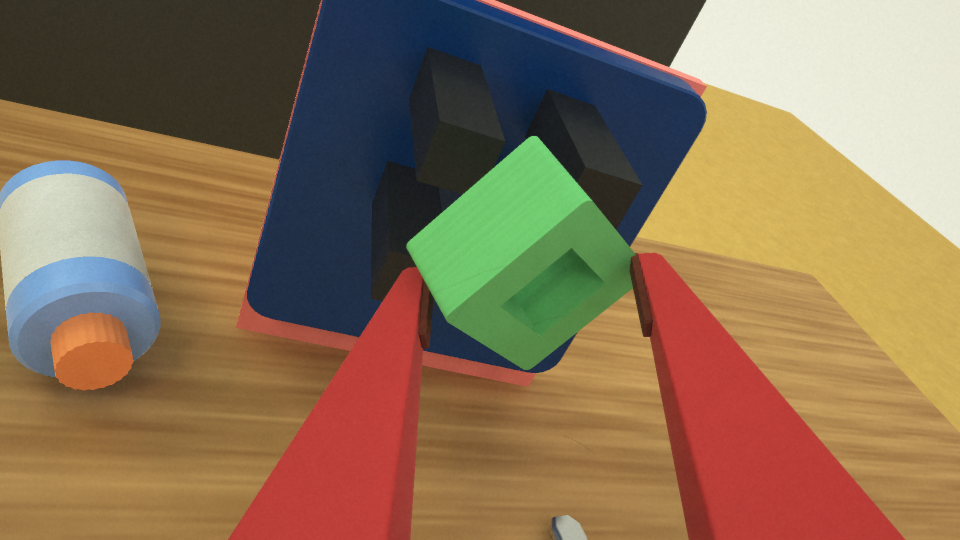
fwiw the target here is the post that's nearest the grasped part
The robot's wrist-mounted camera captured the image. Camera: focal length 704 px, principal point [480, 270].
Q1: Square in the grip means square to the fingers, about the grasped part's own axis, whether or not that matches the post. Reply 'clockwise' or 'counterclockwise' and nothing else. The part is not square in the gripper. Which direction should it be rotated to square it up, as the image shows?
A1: clockwise

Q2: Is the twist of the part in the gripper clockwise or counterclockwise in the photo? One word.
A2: counterclockwise

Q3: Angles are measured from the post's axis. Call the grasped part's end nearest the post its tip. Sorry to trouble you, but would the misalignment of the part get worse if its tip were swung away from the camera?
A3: No

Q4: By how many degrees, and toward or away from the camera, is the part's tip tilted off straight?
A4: 14 degrees, toward the camera.

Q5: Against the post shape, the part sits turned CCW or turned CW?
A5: CW

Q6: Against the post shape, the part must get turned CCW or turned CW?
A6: CCW

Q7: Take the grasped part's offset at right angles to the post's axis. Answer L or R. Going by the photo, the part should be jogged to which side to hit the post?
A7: L

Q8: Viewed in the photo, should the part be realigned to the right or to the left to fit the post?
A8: Left

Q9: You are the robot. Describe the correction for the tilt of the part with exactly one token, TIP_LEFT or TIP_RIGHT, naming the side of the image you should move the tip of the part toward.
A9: TIP_RIGHT

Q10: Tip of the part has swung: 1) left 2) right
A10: 1

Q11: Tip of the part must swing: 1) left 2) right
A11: 2

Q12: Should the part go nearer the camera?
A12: Yes

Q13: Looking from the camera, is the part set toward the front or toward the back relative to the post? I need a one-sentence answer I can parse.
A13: It is set toward the back.
